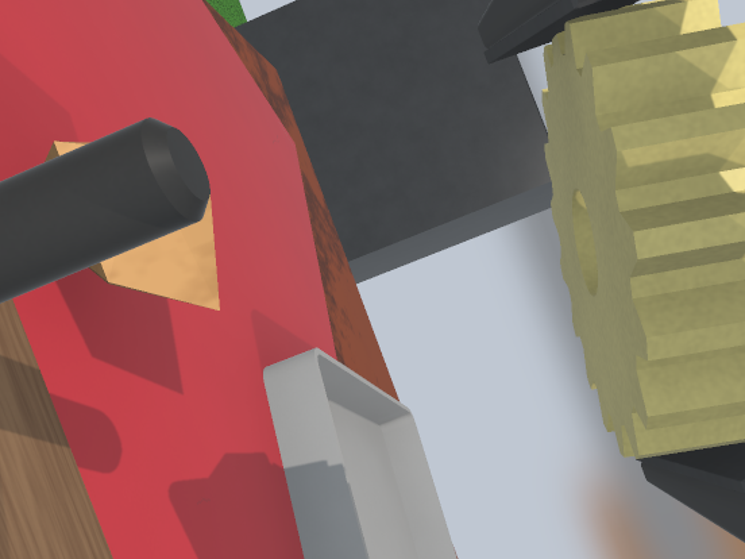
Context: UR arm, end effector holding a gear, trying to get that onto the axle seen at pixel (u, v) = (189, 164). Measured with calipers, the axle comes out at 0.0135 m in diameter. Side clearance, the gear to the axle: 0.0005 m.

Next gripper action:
Swing the gear's tail end 11.6 deg up in the image, pivoting on its leading end. Move the gear 27.5 mm up in the image and 8.1 mm closer to the camera. Then slide it straight on.

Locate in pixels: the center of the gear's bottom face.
(584, 242)

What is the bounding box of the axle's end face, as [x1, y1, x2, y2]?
[166, 127, 210, 200]

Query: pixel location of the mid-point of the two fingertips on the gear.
(611, 240)

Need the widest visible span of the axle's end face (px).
81 px

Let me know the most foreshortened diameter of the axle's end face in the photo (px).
26 px

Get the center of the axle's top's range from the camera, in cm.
9.5 cm

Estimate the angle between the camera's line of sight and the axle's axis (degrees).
71.0 deg

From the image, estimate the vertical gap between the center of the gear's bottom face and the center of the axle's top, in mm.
41.8 mm

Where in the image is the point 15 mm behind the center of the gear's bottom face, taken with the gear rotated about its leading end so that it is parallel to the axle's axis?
(695, 200)

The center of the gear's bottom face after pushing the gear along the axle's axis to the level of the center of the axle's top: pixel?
(294, 354)

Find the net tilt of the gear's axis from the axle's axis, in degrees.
11.7 deg
